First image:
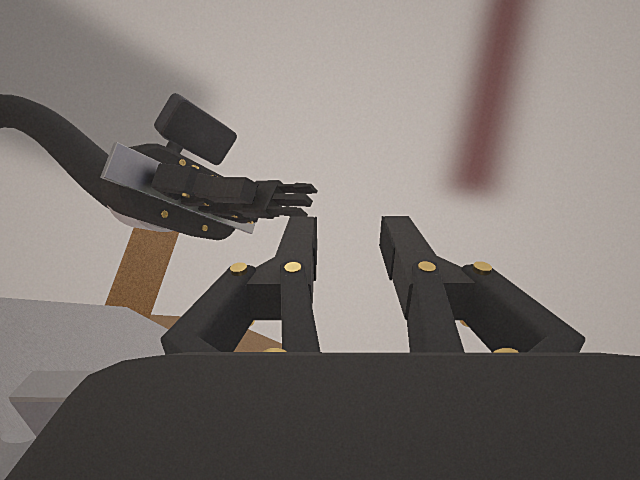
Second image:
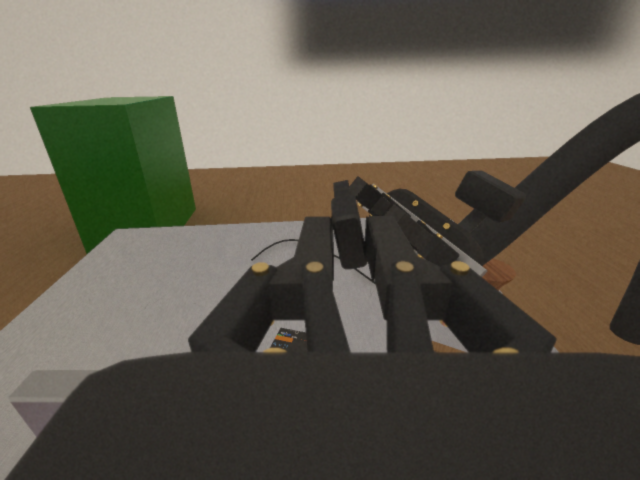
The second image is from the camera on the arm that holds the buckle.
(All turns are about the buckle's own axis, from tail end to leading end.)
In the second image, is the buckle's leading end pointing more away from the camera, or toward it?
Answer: Away
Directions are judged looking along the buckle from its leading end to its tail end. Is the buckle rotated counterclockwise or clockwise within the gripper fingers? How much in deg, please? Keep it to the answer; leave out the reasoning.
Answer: Clockwise, 12°
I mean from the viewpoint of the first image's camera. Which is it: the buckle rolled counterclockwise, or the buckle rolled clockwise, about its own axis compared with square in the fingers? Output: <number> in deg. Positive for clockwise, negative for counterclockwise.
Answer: 12
